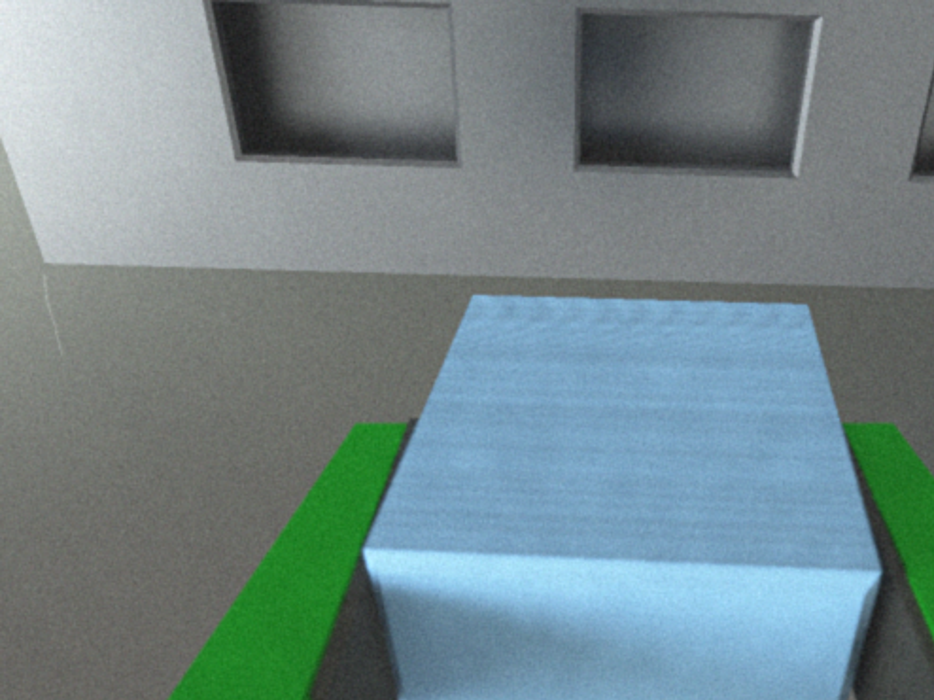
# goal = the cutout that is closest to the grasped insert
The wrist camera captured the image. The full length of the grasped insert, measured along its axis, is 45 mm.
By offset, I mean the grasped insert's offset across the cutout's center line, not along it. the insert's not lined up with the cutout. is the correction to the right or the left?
to the right

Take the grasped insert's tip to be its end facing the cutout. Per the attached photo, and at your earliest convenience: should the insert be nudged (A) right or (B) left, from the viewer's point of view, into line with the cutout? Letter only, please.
A

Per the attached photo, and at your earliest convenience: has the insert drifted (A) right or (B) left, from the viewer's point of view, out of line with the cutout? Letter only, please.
B

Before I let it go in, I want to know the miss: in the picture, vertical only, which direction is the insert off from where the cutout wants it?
Down

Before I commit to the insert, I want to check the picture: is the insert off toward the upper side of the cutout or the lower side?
It's off toward the lower side in the picture.

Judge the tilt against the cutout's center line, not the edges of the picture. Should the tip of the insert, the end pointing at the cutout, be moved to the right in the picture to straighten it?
No

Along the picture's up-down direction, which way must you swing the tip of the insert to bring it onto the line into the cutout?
Downward

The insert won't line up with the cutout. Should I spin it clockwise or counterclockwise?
Spin it 2° clockwise.

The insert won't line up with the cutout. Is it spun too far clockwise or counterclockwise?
It's spun 2° too far counterclockwise.

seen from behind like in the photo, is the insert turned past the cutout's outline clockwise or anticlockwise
anticlockwise
